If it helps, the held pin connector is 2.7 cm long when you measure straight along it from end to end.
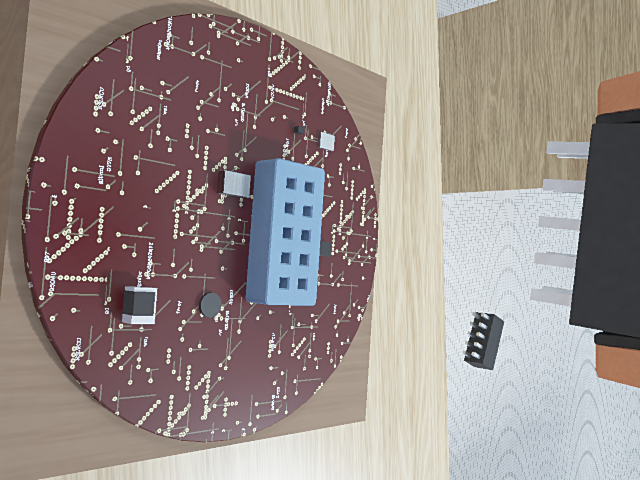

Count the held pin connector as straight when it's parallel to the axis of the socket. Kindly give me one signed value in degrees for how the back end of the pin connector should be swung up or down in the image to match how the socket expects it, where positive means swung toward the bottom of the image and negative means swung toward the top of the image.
-6°
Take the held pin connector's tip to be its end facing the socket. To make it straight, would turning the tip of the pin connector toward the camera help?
No
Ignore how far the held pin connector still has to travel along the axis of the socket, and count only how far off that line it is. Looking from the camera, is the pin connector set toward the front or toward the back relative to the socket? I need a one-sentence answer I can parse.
It is set toward the front.
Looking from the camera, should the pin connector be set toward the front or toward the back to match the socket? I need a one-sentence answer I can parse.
It should be set toward the back.
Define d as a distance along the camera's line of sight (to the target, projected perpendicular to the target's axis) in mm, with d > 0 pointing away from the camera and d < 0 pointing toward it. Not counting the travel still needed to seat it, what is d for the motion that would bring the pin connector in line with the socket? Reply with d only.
2
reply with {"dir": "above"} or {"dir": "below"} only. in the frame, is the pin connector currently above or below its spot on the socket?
{"dir": "above"}
